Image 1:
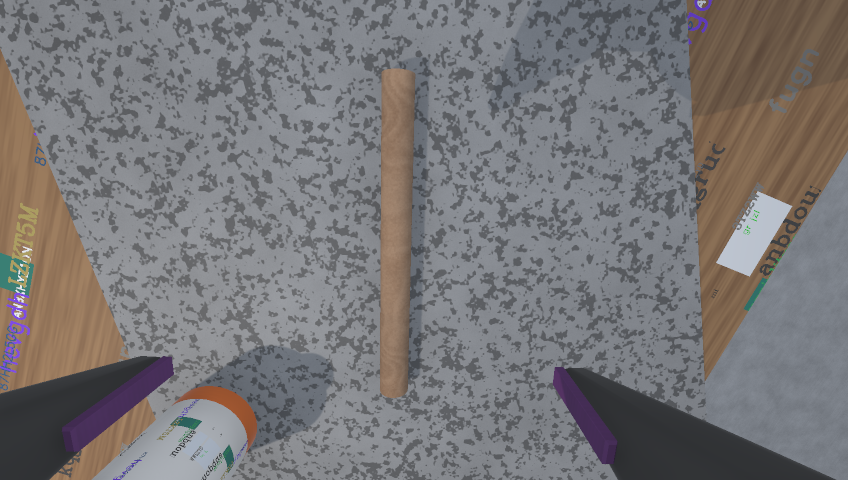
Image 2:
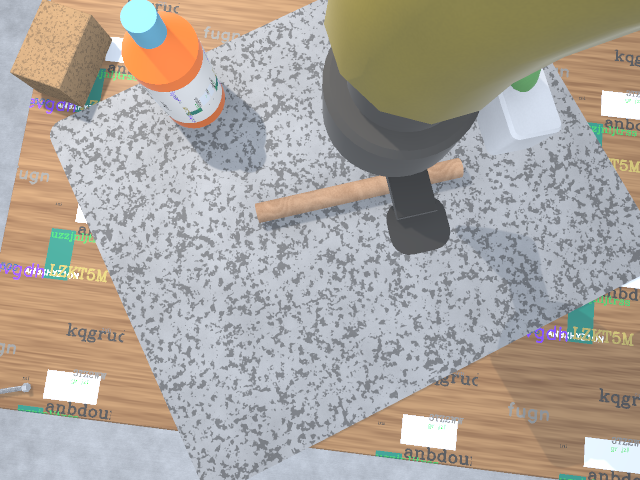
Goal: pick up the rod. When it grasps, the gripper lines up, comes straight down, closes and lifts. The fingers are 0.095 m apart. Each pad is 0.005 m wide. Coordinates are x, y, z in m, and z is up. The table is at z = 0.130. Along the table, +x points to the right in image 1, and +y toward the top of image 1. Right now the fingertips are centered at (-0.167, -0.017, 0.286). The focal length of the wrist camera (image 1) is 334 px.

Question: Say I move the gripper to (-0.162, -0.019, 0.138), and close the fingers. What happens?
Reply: It's held firmly, and lifts cleanly.

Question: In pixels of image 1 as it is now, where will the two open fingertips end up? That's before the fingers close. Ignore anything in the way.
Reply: (339, 245) and (477, 250)

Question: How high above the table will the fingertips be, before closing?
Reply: 0.008 m

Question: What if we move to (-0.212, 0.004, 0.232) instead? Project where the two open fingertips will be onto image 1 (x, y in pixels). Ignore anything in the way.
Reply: (152, 240) and (392, 247)

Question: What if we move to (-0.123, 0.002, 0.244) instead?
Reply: (373, 251) and (633, 259)

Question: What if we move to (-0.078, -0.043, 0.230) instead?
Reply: (484, 344) and (703, 351)
